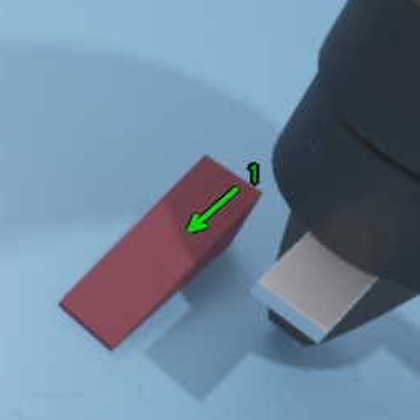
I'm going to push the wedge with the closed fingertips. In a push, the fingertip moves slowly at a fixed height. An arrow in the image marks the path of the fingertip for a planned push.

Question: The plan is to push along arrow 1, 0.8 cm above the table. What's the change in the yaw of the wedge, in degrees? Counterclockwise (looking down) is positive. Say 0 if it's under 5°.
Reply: 0
